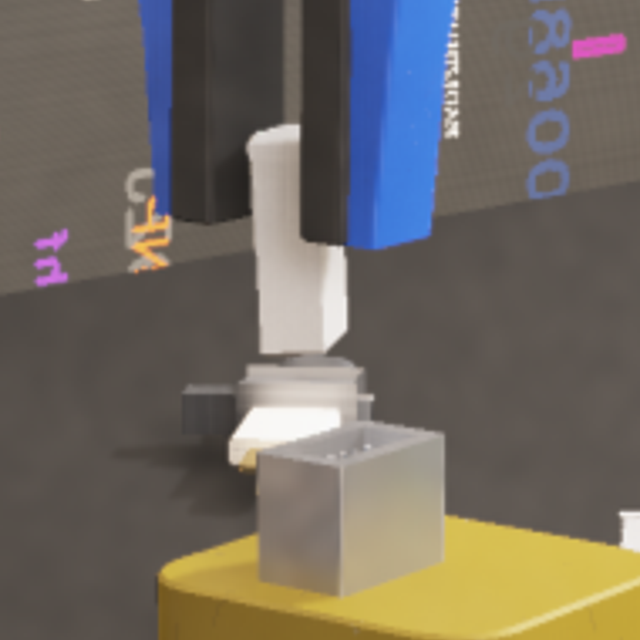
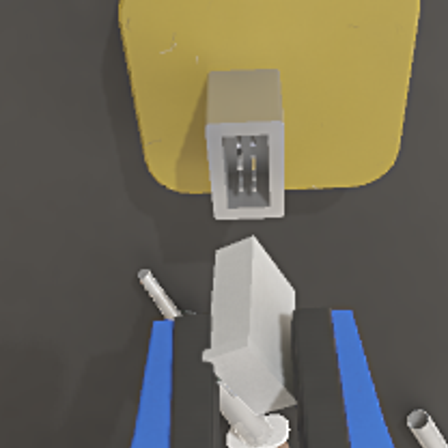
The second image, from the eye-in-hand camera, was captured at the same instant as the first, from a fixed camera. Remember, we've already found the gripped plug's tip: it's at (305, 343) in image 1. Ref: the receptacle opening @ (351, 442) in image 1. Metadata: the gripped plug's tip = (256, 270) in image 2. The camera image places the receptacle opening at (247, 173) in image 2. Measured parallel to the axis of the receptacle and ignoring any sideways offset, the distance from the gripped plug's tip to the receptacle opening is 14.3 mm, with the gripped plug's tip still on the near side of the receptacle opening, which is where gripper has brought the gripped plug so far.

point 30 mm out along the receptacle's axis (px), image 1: (349, 199)
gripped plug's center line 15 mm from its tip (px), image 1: (299, 218)
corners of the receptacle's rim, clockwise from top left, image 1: (284, 450), (364, 426), (416, 435), (337, 460)
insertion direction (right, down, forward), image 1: [0.00, 0.97, 0.25]
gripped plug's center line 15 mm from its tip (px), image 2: (254, 334)
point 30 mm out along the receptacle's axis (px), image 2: (249, 296)
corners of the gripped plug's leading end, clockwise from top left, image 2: (216, 249), (253, 234), (294, 289), (259, 302)
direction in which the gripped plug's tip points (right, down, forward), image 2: [0.03, -0.79, 0.61]
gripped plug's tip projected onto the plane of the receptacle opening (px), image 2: (254, 216)
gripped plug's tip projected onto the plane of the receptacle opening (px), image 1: (306, 460)

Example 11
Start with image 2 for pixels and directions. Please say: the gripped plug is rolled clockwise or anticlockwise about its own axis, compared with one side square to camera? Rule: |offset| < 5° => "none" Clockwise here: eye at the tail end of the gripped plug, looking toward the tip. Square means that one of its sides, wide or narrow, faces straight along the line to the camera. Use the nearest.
anticlockwise

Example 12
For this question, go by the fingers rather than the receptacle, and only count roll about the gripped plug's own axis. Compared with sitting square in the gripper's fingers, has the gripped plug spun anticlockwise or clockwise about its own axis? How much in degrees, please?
27° anticlockwise

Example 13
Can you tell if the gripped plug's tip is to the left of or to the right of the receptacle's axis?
right

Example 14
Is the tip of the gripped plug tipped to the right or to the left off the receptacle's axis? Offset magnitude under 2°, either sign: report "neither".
right

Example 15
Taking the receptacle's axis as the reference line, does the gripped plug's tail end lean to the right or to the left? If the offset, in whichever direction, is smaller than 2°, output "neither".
left

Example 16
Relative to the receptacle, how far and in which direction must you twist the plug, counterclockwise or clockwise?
Twist it 27° clockwise.

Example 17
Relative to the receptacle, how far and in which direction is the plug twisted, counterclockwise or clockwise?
It's twisted 27° counterclockwise.

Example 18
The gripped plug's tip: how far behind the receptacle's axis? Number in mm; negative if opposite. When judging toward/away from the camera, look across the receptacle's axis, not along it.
10.3

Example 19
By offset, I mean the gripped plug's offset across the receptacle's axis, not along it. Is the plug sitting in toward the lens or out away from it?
out
